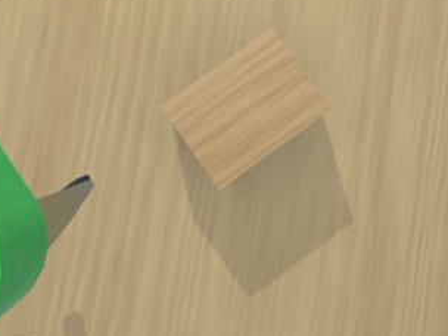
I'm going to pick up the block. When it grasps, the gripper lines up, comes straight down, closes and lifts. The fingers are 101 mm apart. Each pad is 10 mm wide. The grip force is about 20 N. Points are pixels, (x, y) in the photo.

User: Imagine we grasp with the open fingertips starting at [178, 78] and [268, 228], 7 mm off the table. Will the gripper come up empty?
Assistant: No
